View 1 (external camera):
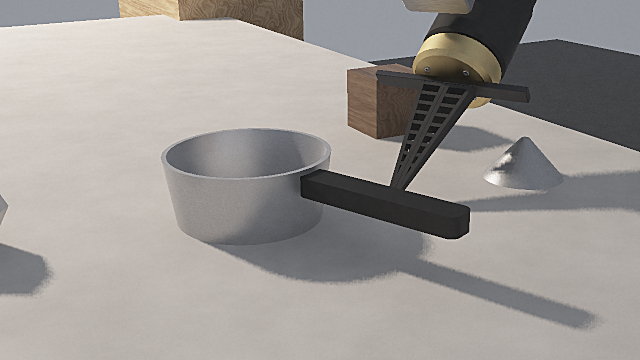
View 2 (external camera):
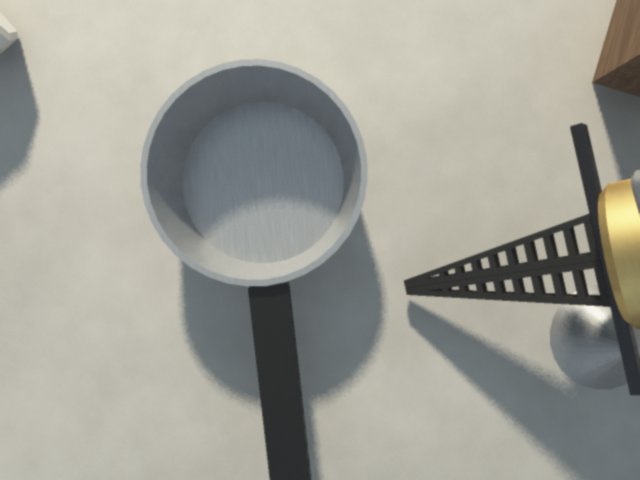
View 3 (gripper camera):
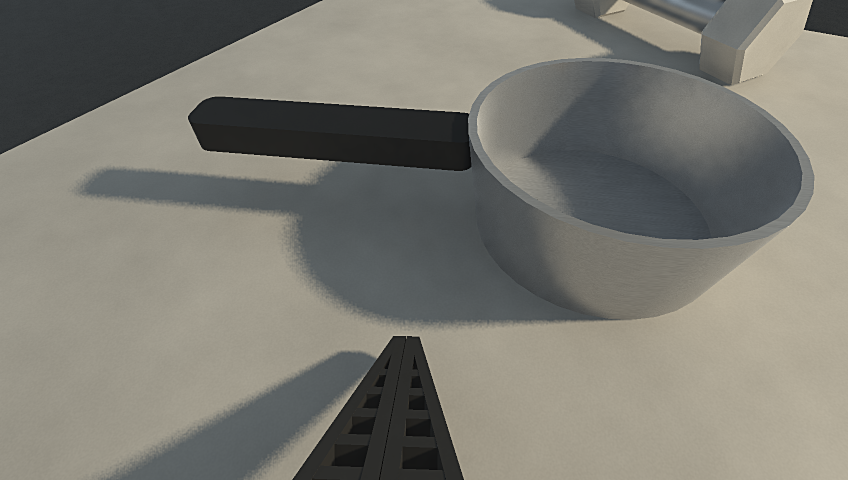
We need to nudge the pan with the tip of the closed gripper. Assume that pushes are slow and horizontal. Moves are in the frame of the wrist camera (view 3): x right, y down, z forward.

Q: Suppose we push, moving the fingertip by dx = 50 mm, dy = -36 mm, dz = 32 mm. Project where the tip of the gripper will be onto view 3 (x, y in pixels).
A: (529, 239)

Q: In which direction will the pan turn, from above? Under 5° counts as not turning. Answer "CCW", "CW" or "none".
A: none
